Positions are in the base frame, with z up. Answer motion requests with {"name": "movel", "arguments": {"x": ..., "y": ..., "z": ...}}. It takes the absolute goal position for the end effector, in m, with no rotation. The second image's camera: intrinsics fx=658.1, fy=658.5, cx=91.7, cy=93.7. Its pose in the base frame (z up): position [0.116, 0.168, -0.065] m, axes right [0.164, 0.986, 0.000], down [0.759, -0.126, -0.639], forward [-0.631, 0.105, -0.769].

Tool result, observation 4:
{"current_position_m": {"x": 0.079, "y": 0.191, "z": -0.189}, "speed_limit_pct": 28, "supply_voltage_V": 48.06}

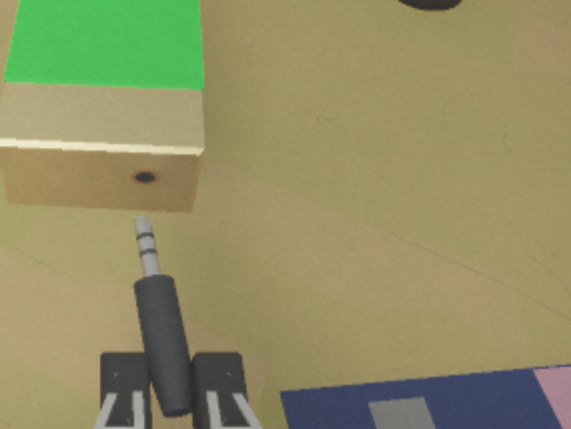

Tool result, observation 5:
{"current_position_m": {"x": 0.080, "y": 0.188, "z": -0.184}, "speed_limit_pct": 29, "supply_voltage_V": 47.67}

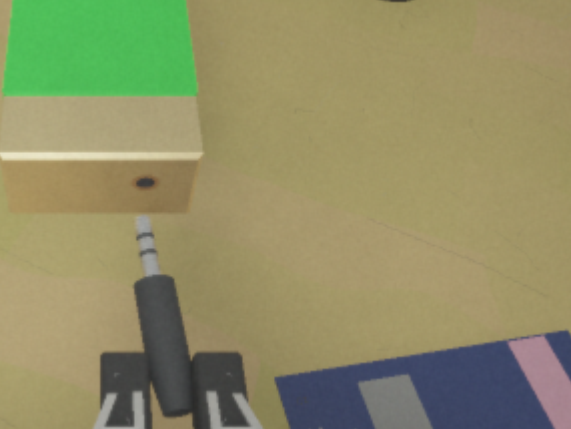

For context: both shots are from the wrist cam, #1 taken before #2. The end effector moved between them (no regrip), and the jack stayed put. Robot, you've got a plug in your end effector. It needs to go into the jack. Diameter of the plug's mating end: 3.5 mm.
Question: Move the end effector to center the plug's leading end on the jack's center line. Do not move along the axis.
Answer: {"name": "movel", "arguments": {"x": 0.080, "y": 0.189, "z": -0.183}}

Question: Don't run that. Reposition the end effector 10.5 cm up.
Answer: {"name": "movel", "arguments": {"x": 0.080, "y": 0.188, "z": -0.079}}
